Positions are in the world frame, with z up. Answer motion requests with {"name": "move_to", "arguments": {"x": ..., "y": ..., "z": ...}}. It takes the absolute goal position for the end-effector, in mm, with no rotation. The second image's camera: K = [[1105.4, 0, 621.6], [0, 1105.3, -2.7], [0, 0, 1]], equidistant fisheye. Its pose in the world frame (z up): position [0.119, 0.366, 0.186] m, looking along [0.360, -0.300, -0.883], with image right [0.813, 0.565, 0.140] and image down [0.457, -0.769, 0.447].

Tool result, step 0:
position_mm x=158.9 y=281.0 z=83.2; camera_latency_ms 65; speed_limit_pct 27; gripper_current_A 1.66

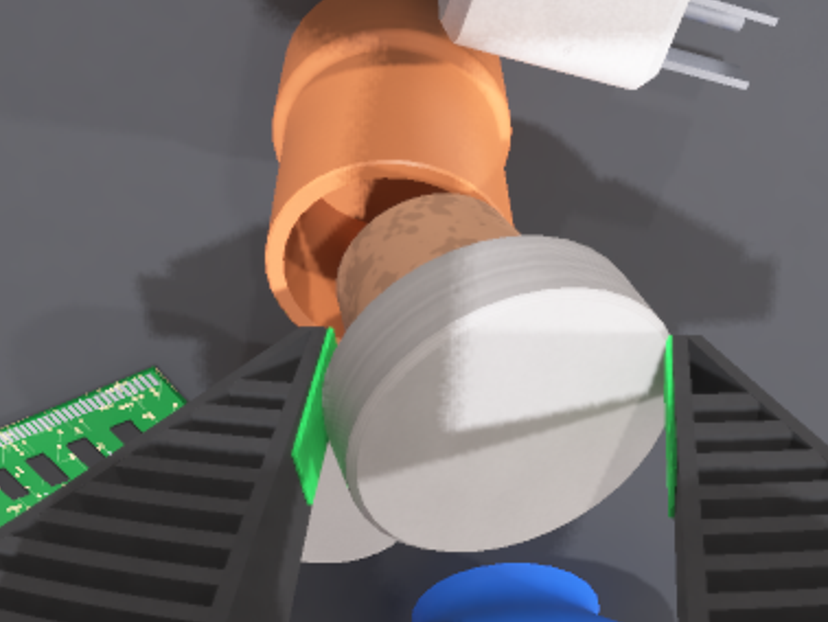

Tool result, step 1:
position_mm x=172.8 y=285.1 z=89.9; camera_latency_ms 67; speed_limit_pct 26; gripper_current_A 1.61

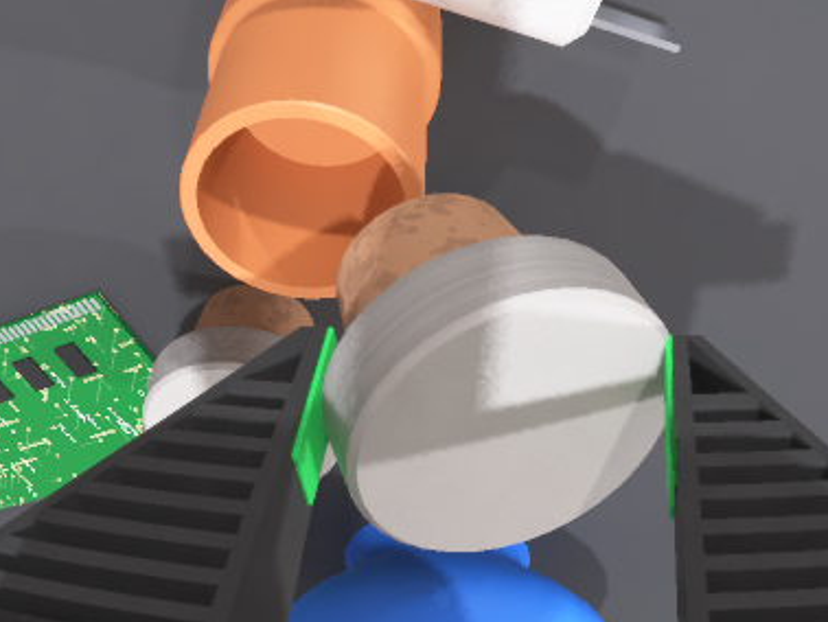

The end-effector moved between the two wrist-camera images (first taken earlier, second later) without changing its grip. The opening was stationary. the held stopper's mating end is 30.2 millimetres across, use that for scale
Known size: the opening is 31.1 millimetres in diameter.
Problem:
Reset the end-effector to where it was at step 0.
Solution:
{"name": "move_to", "arguments": {"x": 158.9, "y": 281.0, "z": 83.2}}
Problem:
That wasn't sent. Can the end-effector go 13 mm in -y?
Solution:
{"name": "move_to", "arguments": {"x": 172.8, "y": 272.1, "z": 89.9}}
